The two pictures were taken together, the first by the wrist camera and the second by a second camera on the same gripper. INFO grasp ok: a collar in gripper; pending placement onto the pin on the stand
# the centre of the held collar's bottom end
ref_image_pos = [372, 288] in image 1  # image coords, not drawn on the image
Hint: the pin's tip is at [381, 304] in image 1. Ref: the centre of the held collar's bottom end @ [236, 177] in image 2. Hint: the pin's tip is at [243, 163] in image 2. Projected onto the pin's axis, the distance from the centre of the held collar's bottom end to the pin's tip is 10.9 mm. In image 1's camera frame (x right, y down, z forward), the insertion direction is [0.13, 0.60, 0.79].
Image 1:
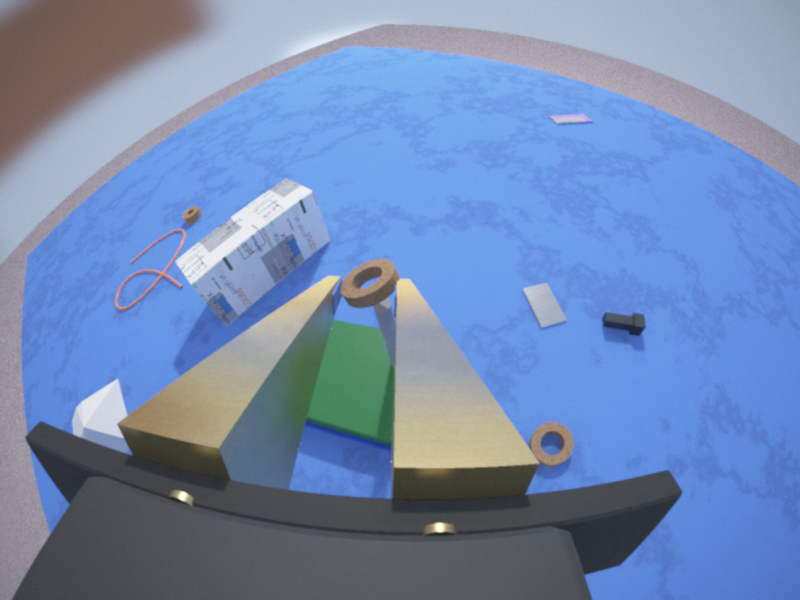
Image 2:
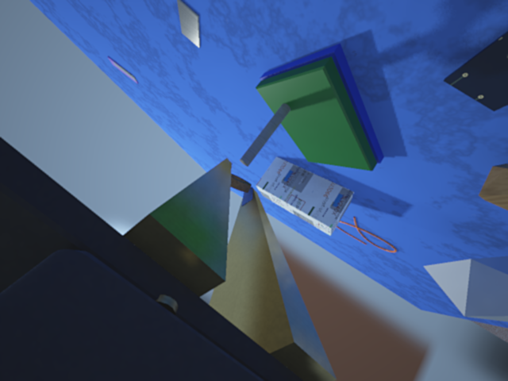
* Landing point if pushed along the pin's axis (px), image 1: [377, 304]
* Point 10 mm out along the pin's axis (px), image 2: [235, 174]
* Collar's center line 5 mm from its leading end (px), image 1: [367, 278]
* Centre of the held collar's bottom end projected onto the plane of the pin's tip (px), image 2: [245, 164]
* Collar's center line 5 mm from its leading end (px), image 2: [233, 184]
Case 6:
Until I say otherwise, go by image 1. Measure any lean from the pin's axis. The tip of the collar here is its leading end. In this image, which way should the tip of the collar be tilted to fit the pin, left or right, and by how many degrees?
Left, 11.2 degrees
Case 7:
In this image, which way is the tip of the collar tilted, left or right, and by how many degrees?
Right, 11.2 degrees
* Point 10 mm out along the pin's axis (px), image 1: [377, 289]
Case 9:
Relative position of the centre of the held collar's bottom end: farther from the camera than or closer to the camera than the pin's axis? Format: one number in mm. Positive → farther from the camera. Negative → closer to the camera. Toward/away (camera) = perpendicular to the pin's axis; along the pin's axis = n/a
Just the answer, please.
0.6
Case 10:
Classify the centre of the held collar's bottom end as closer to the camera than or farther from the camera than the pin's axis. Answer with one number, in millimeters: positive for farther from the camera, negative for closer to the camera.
0.6
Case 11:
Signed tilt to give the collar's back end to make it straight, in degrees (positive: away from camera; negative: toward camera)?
-17.1°
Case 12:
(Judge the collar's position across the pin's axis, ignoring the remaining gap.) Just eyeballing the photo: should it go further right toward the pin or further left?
It should go further right.
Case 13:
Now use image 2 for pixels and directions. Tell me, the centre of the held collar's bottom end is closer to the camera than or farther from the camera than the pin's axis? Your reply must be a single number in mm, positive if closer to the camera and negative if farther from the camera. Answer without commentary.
-0.5
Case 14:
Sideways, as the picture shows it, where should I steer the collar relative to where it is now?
Further left
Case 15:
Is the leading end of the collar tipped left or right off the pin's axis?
Left
